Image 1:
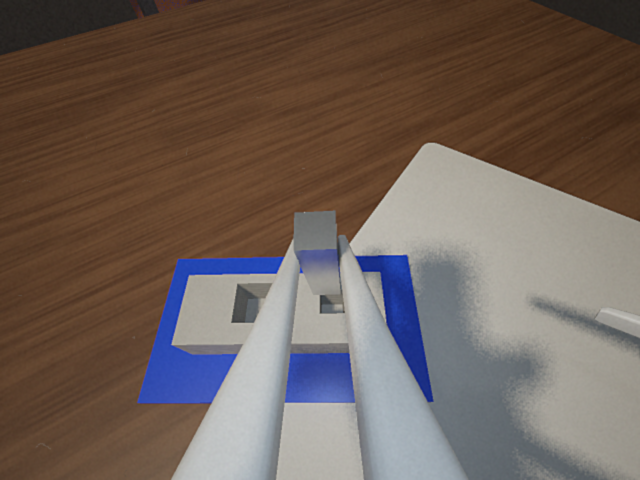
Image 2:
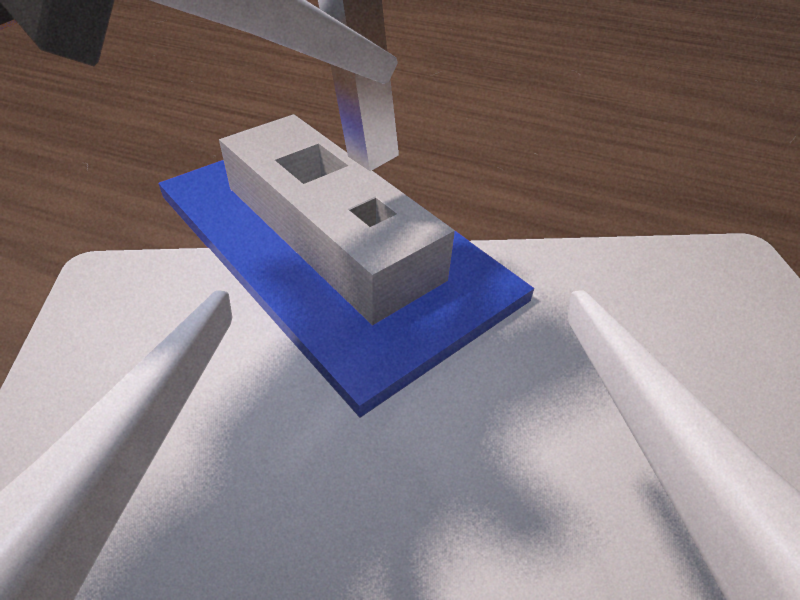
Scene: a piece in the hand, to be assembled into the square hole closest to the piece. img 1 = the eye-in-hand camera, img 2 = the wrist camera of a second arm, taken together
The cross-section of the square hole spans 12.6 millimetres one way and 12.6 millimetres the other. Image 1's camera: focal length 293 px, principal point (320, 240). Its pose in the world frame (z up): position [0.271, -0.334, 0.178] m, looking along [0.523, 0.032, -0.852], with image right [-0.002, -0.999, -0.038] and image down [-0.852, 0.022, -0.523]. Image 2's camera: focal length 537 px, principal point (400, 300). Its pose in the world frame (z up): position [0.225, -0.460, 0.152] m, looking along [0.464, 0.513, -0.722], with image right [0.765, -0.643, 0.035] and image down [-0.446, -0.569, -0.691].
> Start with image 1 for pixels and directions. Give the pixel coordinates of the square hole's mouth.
(332, 301)
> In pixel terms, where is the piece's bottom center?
(326, 281)
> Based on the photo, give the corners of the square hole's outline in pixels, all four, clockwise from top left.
(319, 289), (343, 289), (344, 312), (319, 313)
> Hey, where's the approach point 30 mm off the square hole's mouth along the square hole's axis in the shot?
(331, 276)
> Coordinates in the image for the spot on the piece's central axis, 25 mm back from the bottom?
(322, 262)
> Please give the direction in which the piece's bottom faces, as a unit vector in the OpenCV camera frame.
[0.09, 0.41, 0.91]
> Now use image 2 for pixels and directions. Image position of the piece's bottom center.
(373, 155)
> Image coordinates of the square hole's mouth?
(373, 211)
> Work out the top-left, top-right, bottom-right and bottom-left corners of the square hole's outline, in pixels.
(348, 209), (375, 196), (397, 213), (370, 226)
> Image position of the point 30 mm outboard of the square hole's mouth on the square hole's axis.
(373, 136)
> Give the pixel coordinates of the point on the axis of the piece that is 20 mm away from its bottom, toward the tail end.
(364, 101)
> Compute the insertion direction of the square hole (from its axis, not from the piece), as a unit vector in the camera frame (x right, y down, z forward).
[-0.04, 0.69, 0.72]
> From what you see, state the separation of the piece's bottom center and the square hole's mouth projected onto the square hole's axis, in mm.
21.0 mm
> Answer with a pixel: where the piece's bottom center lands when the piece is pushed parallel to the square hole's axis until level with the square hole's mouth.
(373, 206)
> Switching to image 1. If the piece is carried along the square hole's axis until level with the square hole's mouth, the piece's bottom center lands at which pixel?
(327, 297)
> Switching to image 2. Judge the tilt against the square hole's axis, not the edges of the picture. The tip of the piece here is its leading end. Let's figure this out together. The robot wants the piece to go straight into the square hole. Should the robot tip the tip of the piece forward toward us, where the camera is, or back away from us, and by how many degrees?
Forward toward us, 2.3 degrees.
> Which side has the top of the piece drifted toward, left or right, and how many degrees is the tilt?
Left, 7.4°
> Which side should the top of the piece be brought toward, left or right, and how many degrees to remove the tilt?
Right, 7.4°
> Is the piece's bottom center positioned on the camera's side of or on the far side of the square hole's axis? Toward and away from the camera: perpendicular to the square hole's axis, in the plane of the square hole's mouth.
Far side
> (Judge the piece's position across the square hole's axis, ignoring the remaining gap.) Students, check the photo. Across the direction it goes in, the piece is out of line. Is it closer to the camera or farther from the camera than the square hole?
Farther
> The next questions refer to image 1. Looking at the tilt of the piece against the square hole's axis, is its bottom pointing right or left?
Right
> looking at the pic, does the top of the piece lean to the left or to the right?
left
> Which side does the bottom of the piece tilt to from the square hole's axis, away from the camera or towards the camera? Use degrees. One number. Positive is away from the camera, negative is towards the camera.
7.2
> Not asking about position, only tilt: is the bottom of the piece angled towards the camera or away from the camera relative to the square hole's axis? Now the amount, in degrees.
Away, 7.2°
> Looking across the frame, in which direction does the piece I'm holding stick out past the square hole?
To the left.
